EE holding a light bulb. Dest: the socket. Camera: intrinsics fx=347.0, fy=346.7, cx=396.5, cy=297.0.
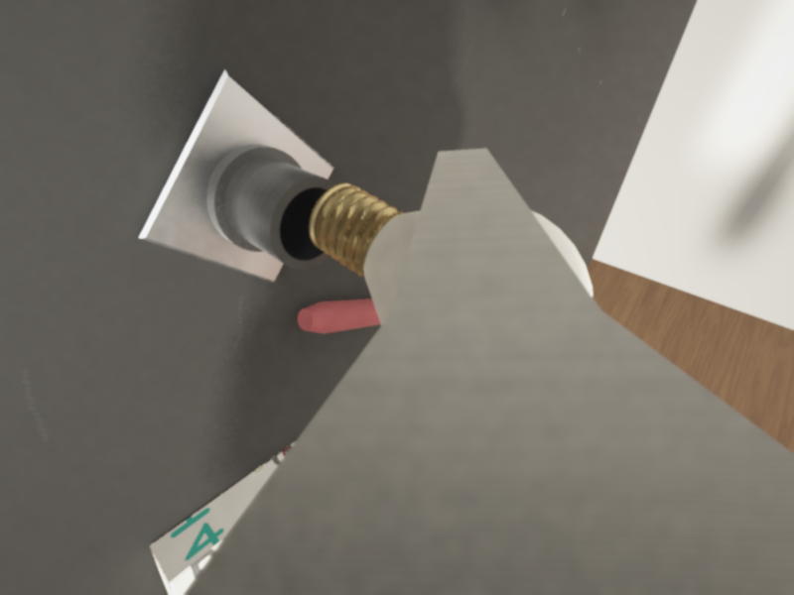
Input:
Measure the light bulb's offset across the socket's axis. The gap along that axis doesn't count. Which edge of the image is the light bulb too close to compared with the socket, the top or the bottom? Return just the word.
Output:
top
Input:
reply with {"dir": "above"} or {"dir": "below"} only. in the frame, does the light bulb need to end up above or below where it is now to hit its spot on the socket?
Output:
{"dir": "below"}
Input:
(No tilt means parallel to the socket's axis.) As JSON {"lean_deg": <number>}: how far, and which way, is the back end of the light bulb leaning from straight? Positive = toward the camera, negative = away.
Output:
{"lean_deg": -8}
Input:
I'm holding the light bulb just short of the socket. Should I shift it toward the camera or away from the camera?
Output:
I should shift it toward the camera.
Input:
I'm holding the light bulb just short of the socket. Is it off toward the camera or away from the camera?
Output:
It's off away from the camera.
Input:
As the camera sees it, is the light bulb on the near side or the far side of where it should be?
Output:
the far side
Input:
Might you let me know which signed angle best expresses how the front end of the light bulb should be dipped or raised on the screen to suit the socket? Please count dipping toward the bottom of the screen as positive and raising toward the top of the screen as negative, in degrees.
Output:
+5°
